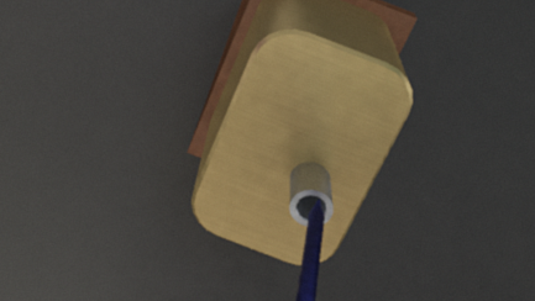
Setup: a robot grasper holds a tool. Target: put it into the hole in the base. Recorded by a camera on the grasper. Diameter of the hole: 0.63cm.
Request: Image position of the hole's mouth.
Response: (311, 208)
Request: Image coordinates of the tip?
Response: (318, 200)
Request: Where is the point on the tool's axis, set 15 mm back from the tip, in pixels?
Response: (311, 252)
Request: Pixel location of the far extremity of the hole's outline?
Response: (312, 220)
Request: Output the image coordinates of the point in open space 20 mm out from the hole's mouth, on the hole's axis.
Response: (314, 283)
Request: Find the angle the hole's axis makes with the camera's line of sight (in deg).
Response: 39
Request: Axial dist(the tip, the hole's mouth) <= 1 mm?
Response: Yes
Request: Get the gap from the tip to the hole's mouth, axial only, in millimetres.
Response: 0
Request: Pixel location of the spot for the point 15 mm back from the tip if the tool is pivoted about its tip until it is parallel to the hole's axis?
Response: (322, 253)
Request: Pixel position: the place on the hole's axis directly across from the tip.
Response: (311, 209)
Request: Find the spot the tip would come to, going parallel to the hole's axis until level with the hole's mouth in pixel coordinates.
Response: (318, 199)
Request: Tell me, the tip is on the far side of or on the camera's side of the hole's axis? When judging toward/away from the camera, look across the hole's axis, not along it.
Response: Camera's side
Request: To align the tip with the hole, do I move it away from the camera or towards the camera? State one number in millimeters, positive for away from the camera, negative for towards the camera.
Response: 2
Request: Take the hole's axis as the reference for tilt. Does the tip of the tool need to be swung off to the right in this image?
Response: No.
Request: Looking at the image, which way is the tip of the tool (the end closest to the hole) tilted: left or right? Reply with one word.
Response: right
